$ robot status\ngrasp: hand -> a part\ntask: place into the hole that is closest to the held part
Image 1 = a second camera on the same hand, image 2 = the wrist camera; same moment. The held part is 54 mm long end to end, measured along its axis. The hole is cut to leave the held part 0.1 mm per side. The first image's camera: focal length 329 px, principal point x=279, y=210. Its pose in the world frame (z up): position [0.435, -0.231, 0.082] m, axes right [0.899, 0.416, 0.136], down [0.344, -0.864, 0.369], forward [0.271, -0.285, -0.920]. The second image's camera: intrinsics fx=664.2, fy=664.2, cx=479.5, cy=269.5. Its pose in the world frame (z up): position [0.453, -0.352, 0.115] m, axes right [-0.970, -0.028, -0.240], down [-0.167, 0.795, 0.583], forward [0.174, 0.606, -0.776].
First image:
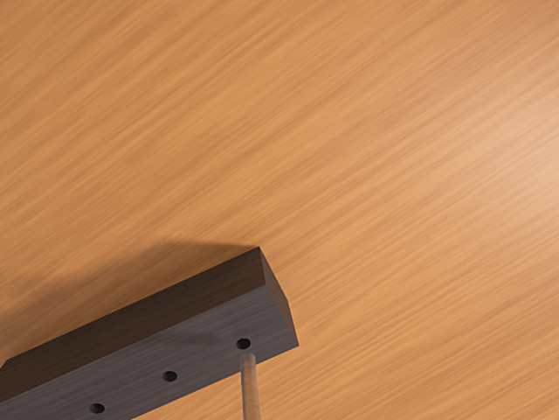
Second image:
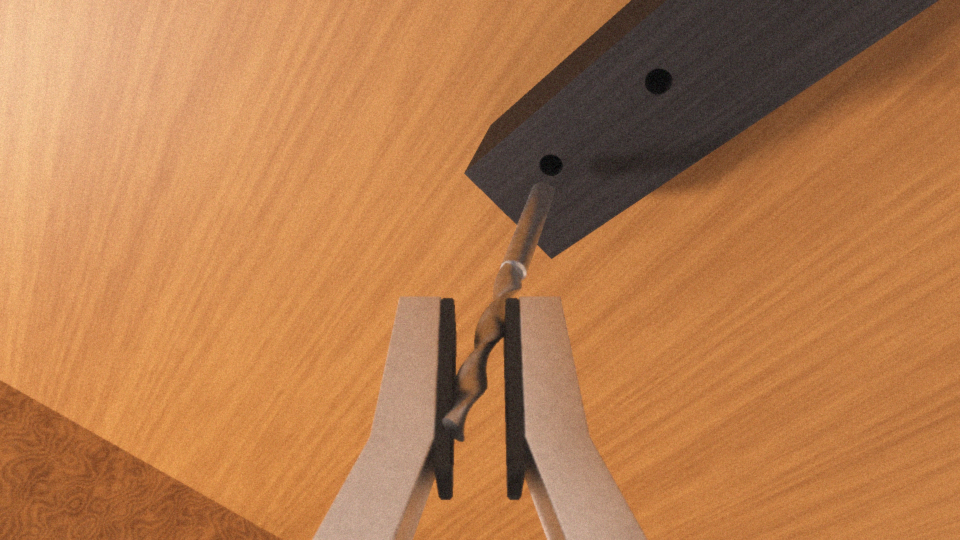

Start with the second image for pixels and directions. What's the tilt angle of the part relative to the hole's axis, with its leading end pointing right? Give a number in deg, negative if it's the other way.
1

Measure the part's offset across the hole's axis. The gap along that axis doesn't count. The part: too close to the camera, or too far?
Too far

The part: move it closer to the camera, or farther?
Closer

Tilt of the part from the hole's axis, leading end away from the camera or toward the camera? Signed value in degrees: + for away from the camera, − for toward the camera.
0

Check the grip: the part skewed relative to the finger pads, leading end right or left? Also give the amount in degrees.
right, 15°
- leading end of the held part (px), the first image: x=247, y=357
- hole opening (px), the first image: x=243, y=343
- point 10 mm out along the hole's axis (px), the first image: x=244, y=372
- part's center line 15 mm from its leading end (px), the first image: x=251, y=410
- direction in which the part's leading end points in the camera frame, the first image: [-0.15, -0.37, 0.91]
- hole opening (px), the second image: x=551, y=165
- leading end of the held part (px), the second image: x=543, y=191
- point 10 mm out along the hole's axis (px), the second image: x=541, y=193
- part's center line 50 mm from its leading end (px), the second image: x=462, y=405
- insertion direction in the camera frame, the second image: [0.24, -0.58, 0.78]
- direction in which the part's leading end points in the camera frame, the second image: [0.26, -0.58, 0.77]
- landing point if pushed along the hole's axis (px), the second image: x=549, y=173
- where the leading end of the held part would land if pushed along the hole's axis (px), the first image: x=246, y=339

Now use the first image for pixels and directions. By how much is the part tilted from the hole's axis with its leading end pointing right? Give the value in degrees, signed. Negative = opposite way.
-1

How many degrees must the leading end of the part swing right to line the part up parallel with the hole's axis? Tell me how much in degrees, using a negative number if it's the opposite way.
1
